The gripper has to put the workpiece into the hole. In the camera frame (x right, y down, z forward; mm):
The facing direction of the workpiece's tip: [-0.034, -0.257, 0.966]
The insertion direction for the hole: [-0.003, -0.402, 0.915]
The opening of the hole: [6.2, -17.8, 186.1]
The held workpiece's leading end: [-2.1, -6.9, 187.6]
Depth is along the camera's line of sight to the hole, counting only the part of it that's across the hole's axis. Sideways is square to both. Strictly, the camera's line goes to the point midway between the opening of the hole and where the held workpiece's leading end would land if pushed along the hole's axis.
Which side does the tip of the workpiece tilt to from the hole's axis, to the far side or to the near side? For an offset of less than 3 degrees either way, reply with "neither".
far side
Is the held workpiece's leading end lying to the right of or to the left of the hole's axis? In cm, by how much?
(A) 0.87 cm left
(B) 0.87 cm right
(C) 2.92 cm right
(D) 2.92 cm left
A
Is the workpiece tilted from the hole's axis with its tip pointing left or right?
left
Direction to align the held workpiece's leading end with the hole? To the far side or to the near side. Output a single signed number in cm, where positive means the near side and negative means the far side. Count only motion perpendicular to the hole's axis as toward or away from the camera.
1.02
